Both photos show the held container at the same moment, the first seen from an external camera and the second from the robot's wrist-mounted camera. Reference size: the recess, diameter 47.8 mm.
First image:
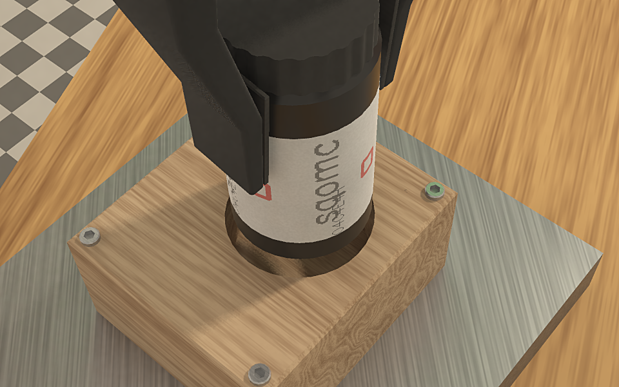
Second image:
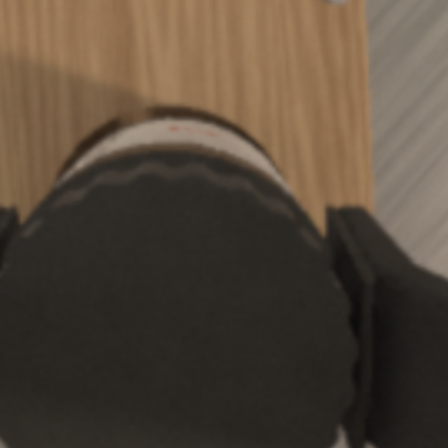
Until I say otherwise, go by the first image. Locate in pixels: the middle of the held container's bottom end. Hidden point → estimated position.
[301, 202]
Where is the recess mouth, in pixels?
[299, 212]
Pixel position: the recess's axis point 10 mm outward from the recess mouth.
[298, 194]
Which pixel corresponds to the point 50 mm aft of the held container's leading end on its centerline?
[296, 95]
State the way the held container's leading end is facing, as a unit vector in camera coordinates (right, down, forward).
[0.02, 0.59, 0.80]
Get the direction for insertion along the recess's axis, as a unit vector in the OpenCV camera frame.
[0.02, 0.59, 0.81]
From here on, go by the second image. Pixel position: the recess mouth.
[169, 232]
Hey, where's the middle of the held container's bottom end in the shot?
[175, 236]
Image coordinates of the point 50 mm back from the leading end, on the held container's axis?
[170, 295]
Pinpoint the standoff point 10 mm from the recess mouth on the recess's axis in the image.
[168, 241]
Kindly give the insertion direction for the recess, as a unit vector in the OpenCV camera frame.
[0.00, -0.20, 0.98]
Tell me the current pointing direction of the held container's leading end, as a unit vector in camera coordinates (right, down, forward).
[0.00, -0.20, 0.98]
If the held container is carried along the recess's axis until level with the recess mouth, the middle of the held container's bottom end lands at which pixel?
[175, 232]
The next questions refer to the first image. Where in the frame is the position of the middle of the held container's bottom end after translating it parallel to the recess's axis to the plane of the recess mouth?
[302, 210]
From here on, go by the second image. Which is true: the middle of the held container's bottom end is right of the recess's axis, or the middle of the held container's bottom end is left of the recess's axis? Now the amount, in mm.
Right, 1.2 mm
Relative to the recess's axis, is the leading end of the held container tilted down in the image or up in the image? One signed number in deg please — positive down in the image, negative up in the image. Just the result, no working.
0.0
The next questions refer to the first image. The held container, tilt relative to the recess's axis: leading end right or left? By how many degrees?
Left, 0.2°
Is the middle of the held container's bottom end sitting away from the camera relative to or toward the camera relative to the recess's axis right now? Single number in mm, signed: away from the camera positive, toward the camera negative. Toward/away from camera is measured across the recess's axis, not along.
0.8
